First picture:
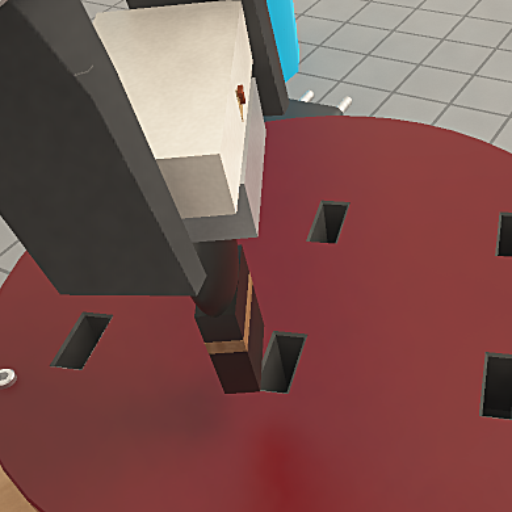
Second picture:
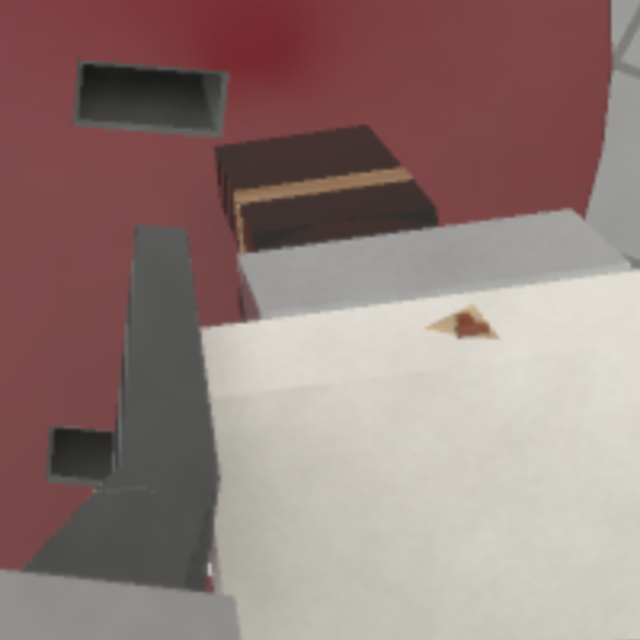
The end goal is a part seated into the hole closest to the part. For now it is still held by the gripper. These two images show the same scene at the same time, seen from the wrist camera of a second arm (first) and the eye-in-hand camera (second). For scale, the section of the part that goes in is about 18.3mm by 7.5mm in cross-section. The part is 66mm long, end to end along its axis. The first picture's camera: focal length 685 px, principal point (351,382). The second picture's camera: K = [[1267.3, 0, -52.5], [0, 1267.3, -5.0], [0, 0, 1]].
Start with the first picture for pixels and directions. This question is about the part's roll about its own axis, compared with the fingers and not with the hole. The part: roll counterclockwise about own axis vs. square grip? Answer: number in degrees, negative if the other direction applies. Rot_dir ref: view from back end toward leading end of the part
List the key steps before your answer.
Across its leading end, its midline runs from (229,361) to (262,359)
Square in the fingers, that would run from (230,358) to (261,362)
So it's rolled about 13° counterclockwise
Answer: 13
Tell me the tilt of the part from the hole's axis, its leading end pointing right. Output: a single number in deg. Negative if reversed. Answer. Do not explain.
2
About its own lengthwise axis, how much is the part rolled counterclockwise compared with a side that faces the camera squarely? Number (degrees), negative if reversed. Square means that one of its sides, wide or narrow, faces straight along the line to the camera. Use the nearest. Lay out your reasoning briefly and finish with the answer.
Across its leading end, its midline runs from (229,361) to (262,359)
Square to the camera, that would run from (230,365) to (261,355)
So it's rolled about 18° clockwise
Answer: -18
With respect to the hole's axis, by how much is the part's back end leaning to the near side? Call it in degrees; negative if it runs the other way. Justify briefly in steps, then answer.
If it were straight, the part would be seen about 43° from end-on
It's seen about 40° from end-on
Its back end leans 43 - 40 = 3° to the near side, so its leading end points to the far side
Answer: 3
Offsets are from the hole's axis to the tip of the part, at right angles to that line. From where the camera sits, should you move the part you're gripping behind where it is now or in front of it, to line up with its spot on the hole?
Behind
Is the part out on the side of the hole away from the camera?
No
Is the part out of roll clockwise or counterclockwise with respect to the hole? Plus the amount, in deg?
Counterclockwise, 13°
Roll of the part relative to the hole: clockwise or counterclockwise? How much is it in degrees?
Counterclockwise, 13°
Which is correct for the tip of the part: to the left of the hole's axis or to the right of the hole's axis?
Left
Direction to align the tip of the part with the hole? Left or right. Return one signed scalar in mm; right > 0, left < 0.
7.8
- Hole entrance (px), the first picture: (280,361)
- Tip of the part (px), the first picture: (246,360)
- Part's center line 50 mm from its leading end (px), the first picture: (182,170)
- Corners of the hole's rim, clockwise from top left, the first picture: (275,332), (304,335), (286,391), (255,387)
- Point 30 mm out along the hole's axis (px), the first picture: (260,271)
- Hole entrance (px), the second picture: (149,99)
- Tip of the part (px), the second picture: (292,163)
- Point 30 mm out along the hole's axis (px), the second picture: (163,182)
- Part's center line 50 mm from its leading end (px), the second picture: (427,385)
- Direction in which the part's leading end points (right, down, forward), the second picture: [0.04, -0.24, 0.97]
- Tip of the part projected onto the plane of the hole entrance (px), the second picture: (270,113)
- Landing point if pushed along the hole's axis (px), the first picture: (260,411)
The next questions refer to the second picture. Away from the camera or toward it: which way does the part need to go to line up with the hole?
toward
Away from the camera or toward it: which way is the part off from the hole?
away
